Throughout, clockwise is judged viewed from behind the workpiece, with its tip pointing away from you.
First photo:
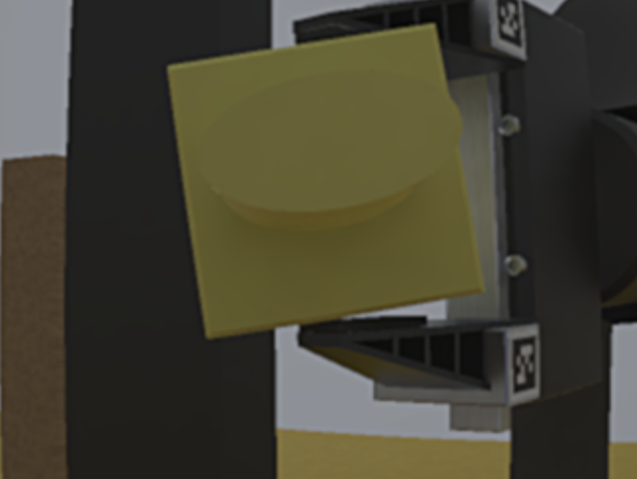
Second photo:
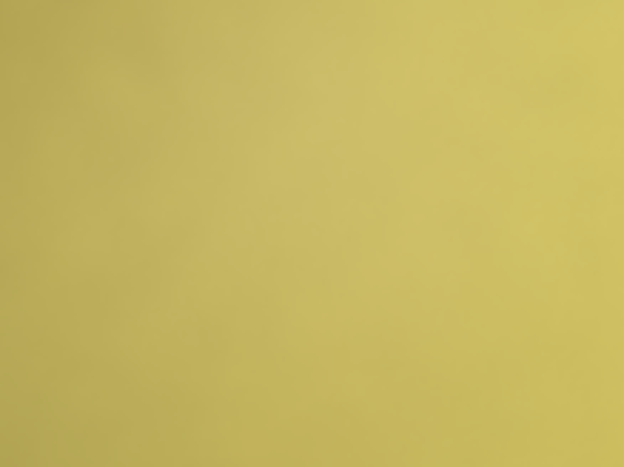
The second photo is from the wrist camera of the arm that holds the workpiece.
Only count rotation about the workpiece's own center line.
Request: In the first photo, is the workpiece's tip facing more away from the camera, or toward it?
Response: toward
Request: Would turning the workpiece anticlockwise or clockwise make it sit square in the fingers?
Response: anticlockwise
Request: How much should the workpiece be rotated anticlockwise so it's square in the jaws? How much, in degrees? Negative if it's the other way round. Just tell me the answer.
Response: +8.4
